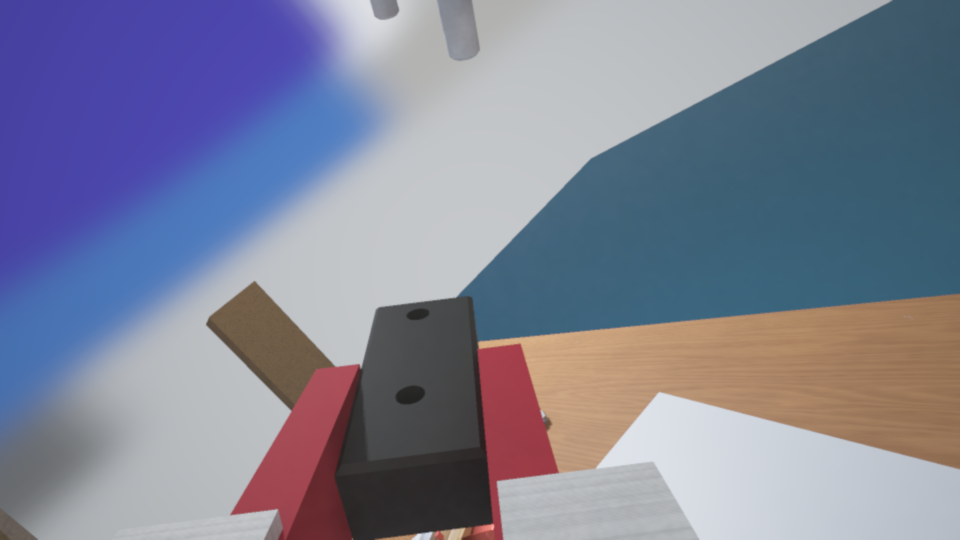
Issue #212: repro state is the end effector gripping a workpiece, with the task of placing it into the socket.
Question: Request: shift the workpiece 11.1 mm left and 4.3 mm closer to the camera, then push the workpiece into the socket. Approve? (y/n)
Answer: No. Swing the workpiece's back end 6.3° right and 17.4° farther from the camera, pivoting on its tip. Twist it 24.8° clockwise, as seen from its back end. Then make that move, and guide it straight in.
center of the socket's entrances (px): (414, 349)
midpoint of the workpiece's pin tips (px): (421, 33)
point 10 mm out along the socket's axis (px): (406, 308)
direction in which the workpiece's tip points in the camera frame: [0.17, 0.72, 0.67]
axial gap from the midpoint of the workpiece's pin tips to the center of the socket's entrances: 60.2 mm
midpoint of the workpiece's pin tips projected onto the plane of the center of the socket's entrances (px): (463, 330)
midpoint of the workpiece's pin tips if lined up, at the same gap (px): (356, 41)
